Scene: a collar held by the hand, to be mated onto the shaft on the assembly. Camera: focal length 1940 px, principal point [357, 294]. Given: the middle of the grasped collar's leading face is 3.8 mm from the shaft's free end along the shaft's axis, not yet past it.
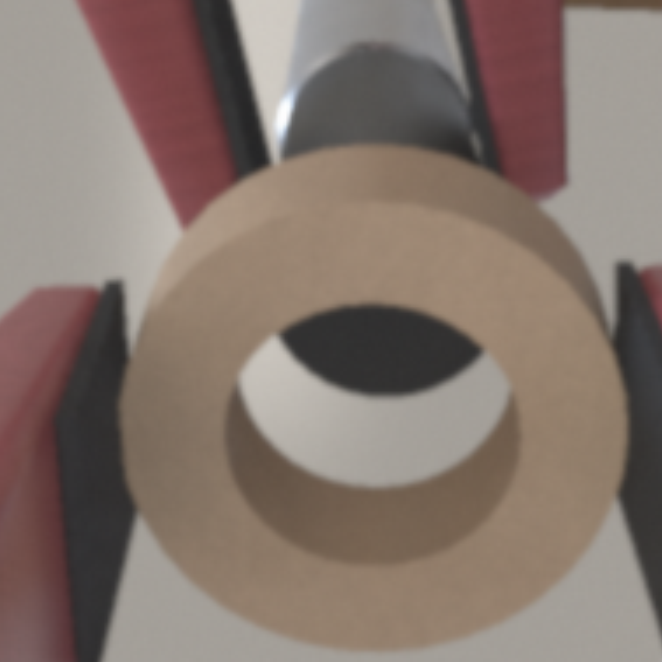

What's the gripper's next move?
Tilt the collar's tail end 2° right and 8° towards the camera, pivoting on its leading end. Shift the collar 1.2 mm right and 5.5 mm towards the camera. Then guide it straight on.
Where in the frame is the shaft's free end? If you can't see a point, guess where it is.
[386, 279]
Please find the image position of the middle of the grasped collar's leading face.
[375, 366]
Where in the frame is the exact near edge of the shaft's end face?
[379, 156]
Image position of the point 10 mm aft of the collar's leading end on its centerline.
[372, 429]
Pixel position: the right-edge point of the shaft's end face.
[511, 271]
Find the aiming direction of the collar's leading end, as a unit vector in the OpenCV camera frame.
[0.03, -0.40, 0.92]
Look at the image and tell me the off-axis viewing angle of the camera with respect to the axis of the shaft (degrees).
15°
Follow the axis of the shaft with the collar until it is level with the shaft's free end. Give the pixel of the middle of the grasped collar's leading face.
[374, 350]
